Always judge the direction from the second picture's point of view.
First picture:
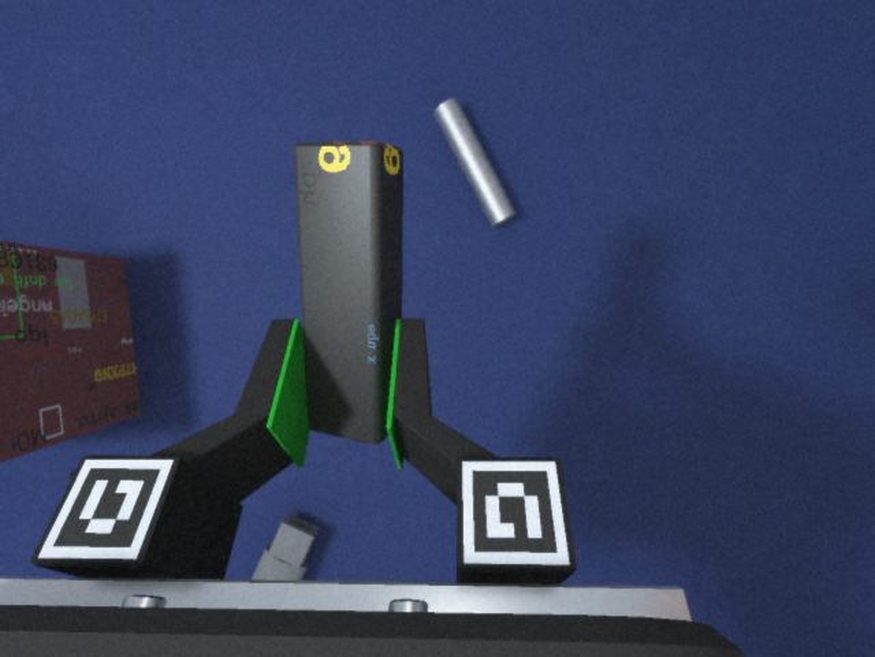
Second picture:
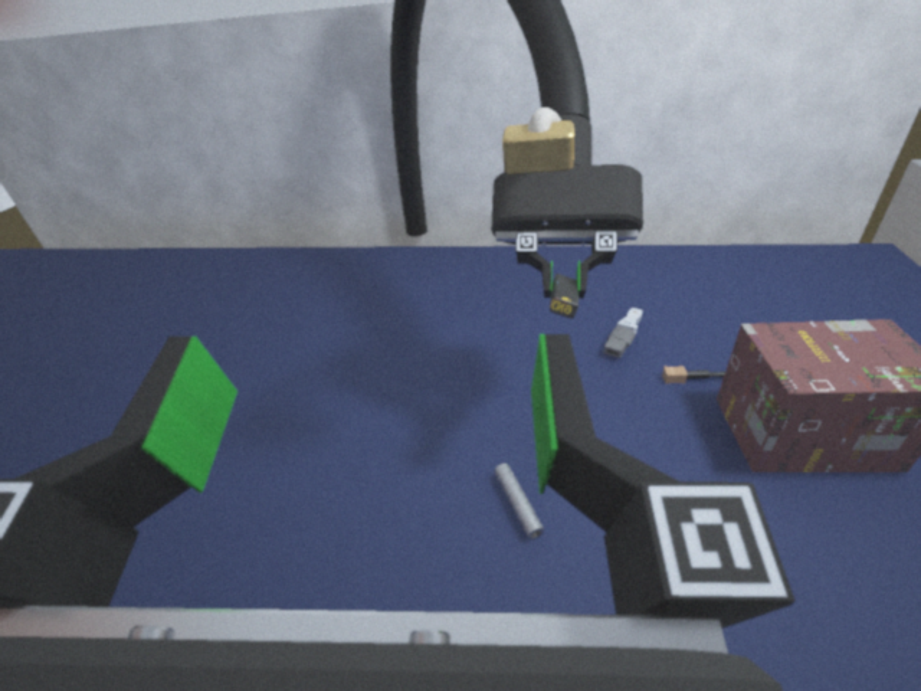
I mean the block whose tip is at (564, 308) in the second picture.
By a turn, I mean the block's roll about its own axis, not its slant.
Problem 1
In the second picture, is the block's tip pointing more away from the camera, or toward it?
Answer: toward
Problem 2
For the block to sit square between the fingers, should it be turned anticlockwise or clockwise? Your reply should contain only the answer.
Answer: anticlockwise
